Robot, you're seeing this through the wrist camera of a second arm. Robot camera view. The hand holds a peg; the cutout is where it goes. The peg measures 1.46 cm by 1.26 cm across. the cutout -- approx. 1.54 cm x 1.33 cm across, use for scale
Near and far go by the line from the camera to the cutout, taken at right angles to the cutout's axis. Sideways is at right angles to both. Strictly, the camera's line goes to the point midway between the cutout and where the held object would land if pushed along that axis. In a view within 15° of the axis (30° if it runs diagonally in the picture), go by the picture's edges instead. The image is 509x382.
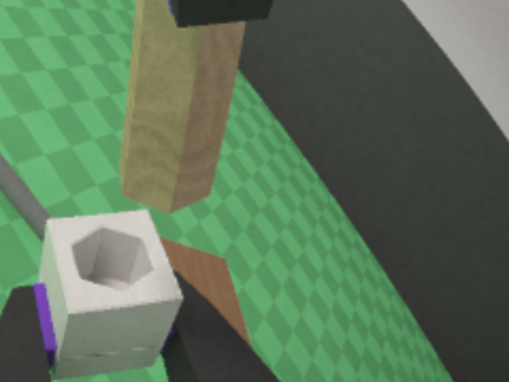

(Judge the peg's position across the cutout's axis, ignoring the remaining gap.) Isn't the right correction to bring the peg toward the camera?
No
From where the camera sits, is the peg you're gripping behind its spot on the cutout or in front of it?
In front
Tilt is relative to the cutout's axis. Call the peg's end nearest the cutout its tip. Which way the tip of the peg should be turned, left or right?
It should be turned to the left.
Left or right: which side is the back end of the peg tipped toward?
Left
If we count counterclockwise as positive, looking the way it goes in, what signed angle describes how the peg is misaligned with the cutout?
-13°
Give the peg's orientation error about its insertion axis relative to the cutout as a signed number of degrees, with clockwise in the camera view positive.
13°
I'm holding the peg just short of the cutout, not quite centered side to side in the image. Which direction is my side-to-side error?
Rightward.
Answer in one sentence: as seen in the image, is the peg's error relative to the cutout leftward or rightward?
Its error is rightward.
